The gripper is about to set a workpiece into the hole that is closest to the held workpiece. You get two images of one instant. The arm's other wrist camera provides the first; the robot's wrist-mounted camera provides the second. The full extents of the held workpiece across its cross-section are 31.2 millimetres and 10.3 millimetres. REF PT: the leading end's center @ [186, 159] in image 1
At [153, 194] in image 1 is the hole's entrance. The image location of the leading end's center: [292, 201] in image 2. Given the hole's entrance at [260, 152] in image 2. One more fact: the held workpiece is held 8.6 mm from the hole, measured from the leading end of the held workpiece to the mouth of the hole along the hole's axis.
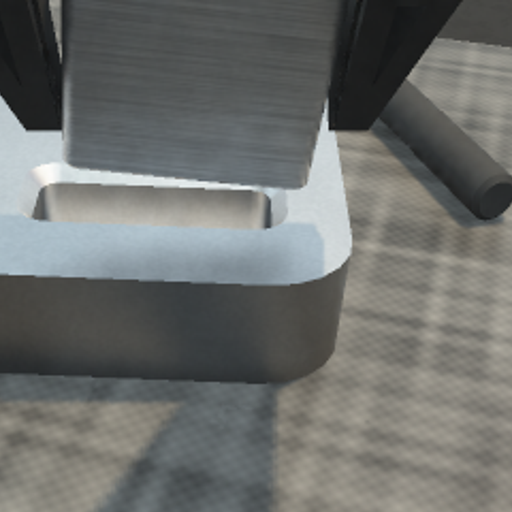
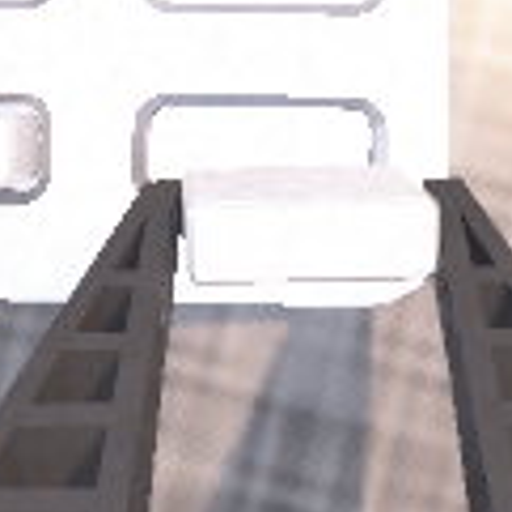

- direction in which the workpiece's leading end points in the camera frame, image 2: [-0.08, -0.02, 1.00]
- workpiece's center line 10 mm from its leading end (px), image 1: [194, 86]
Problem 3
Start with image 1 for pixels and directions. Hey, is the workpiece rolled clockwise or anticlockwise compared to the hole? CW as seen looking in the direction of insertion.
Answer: anticlockwise
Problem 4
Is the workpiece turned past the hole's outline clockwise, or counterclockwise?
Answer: counterclockwise
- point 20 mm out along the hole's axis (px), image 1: [152, 46]
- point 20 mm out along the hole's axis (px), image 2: [260, 155]
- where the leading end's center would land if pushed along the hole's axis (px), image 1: [184, 220]
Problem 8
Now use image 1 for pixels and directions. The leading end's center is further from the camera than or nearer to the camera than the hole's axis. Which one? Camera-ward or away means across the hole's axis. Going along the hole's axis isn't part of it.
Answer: nearer
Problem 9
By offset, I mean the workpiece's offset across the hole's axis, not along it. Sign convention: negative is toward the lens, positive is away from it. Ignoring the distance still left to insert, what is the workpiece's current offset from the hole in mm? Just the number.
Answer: -6.8
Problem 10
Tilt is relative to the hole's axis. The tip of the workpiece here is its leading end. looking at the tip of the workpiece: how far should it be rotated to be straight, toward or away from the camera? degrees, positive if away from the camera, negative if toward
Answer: -8°
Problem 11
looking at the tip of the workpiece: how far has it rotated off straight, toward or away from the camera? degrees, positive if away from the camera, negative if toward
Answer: +8°
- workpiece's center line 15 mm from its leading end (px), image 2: [304, 223]
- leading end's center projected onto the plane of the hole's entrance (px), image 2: [291, 198]
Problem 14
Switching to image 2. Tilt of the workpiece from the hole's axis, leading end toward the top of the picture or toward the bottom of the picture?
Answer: up
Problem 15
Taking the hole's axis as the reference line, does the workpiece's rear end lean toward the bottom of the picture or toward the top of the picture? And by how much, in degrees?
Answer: 7 degrees down
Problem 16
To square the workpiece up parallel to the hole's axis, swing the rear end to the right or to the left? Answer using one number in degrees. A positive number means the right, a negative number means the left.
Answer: -5
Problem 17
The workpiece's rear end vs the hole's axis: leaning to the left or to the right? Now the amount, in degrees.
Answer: 5 degrees right
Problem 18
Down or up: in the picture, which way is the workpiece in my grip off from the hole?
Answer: down
